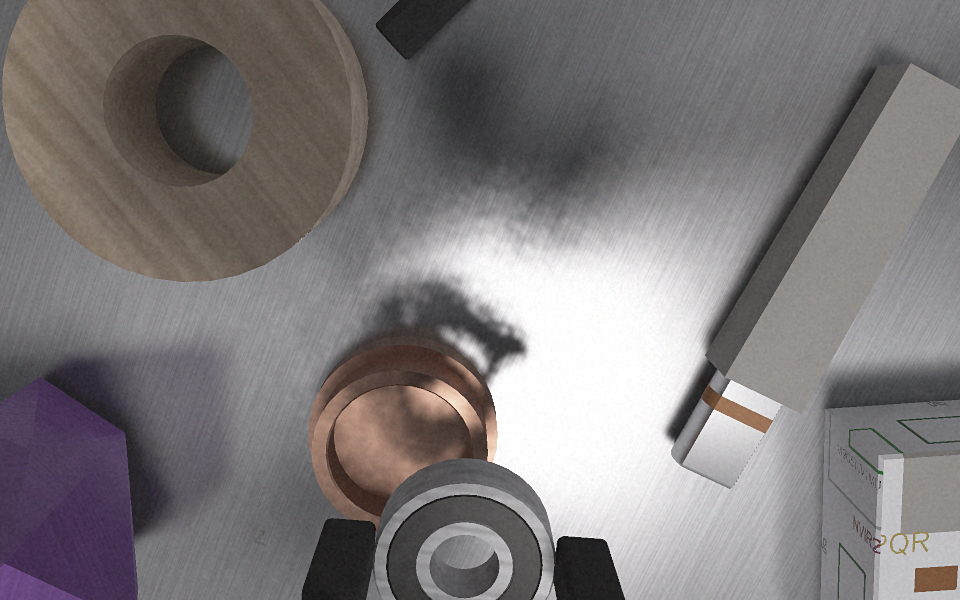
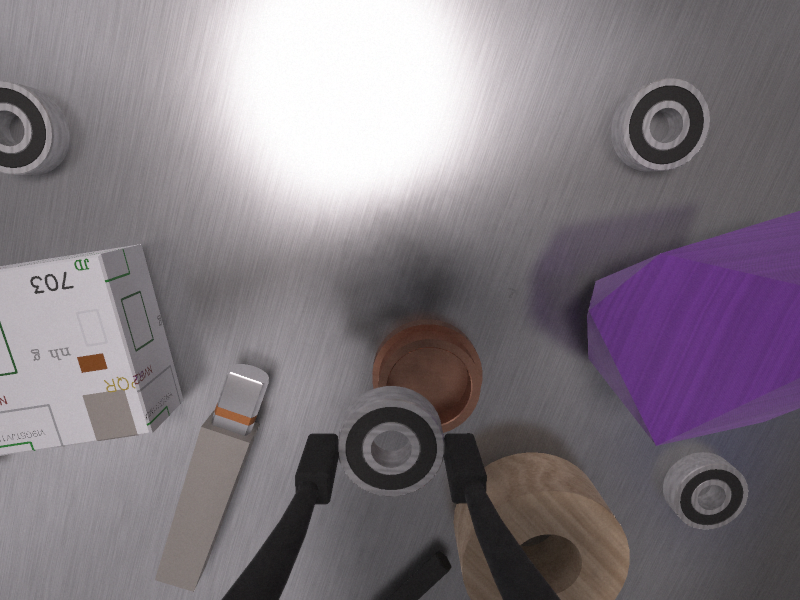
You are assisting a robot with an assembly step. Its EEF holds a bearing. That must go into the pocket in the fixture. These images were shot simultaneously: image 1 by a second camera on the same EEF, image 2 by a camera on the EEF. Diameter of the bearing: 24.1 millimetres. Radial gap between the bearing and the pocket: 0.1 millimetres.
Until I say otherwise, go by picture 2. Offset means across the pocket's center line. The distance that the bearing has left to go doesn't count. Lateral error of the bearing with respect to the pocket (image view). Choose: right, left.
Left
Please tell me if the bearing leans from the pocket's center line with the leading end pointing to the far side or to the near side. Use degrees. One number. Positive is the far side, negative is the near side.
0
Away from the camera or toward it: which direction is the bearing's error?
Toward the camera.
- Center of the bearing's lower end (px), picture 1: (464, 539)
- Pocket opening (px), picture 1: (399, 454)
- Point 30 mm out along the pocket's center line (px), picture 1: (383, 542)
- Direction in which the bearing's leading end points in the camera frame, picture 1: [-0.02, -0.22, 0.97]
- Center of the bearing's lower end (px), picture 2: (391, 433)
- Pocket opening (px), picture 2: (429, 388)
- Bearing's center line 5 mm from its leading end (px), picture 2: (391, 444)
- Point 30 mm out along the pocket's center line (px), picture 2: (438, 439)
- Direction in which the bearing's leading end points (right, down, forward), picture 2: [-0.02, -0.22, 0.97]
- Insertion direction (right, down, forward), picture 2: [-0.02, -0.22, 0.97]
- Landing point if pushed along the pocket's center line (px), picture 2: (391, 388)
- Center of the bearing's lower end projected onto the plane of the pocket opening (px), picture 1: (464, 459)
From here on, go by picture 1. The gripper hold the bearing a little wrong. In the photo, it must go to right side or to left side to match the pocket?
Left side
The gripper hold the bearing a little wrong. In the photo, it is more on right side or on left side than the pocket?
Right side
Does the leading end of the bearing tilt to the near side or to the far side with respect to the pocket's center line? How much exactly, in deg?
0°
